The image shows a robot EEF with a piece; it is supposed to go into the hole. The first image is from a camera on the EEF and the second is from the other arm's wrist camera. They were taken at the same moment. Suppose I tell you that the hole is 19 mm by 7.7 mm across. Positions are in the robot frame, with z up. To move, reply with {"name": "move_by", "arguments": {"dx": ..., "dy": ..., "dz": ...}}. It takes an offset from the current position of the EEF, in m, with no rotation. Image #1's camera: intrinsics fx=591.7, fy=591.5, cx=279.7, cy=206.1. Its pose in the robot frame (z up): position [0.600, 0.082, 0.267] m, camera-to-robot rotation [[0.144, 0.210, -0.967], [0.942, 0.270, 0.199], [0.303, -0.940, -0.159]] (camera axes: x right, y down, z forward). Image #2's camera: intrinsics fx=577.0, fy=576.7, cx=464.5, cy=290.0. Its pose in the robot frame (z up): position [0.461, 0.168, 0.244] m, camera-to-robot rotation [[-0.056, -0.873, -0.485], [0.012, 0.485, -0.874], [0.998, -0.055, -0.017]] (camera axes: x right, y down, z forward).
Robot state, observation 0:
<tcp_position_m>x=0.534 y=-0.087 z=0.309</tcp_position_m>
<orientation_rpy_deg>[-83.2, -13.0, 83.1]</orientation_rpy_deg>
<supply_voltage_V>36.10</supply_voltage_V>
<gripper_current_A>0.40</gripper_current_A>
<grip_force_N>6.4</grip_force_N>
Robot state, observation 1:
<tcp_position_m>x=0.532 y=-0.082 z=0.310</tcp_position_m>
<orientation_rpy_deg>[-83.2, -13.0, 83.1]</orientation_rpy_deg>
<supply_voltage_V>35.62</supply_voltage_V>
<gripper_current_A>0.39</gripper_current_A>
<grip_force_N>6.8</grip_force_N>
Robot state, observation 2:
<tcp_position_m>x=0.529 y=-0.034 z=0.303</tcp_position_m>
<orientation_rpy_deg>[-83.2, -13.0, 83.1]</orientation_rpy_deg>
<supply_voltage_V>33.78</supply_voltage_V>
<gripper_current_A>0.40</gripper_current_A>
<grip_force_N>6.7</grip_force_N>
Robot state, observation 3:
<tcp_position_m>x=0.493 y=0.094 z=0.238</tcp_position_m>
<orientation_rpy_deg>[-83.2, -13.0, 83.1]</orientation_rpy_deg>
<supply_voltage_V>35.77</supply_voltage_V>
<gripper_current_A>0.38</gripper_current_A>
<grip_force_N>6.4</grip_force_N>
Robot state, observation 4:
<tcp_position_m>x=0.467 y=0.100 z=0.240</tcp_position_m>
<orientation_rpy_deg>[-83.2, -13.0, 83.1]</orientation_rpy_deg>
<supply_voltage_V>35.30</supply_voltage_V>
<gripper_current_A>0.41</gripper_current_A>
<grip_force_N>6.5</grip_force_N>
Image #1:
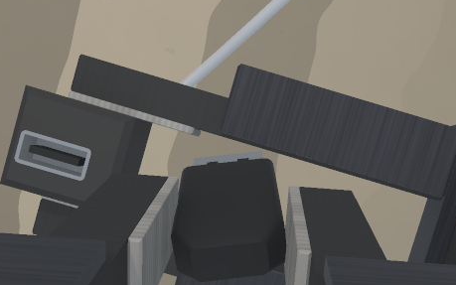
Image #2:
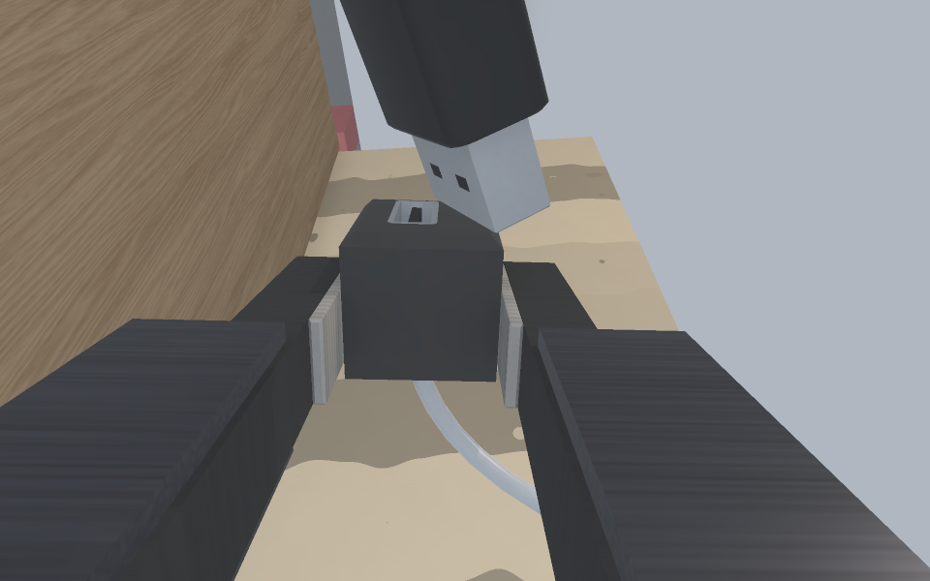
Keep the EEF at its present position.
{"name": "move_by", "arguments": {"dx": 0.000, "dy": 0.000, "dz": 0.000}}
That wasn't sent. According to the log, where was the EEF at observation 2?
x=0.529 y=-0.034 z=0.303
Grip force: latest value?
6.5 N
